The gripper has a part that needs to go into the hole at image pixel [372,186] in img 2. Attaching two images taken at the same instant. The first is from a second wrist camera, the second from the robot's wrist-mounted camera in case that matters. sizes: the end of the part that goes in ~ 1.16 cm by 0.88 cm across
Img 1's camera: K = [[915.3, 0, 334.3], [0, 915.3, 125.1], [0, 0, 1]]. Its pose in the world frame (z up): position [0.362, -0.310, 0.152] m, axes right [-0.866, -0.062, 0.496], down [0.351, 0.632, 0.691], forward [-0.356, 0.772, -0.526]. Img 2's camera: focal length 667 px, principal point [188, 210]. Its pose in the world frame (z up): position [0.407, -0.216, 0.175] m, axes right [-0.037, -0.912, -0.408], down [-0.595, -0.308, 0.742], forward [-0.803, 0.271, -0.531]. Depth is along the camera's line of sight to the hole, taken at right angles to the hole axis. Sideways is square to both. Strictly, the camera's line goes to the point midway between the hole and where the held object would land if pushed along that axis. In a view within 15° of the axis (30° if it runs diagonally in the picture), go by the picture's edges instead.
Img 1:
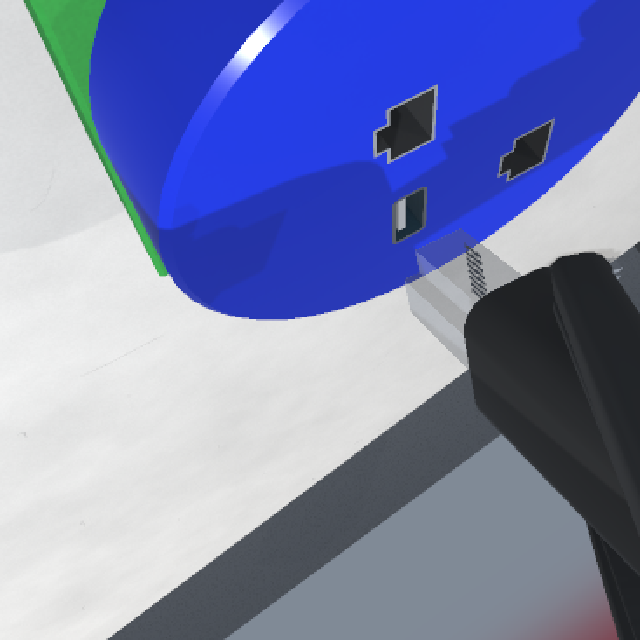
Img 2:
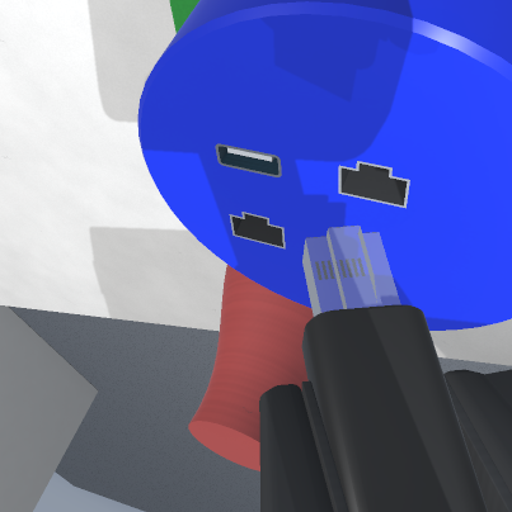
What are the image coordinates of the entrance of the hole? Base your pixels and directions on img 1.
[411, 125]
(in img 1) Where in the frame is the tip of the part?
[444, 276]
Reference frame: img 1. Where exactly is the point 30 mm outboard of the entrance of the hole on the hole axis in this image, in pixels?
[545, 295]
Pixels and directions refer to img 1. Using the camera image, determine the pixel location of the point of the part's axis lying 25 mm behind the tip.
[576, 391]
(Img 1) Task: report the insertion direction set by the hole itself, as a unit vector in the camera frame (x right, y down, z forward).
[-0.50, -0.69, 0.53]
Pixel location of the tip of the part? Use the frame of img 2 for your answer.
[339, 246]
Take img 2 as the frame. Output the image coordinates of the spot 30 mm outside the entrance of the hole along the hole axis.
[325, 318]
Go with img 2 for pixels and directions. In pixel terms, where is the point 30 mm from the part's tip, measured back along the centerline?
[385, 428]
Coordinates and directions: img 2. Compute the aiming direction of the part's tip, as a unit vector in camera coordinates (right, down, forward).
[-0.06, -0.78, 0.62]
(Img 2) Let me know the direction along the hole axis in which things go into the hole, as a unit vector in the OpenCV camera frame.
[0.41, -0.74, 0.53]
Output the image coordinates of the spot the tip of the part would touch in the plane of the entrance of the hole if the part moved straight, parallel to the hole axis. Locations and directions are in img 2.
[374, 153]
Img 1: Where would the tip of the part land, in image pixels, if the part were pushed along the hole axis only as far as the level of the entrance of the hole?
[356, 154]
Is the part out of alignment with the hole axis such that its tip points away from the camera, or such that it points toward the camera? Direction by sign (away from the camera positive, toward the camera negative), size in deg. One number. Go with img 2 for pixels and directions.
4
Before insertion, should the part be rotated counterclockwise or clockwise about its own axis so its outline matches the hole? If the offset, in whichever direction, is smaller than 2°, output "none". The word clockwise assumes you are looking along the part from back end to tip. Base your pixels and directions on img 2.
Counterclockwise
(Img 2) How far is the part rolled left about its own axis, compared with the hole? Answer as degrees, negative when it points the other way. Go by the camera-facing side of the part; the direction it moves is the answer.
-6
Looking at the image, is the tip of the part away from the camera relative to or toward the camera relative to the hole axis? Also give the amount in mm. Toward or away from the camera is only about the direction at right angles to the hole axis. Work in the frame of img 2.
Toward, 8.7 mm
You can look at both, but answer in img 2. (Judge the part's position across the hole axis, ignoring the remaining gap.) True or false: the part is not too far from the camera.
True
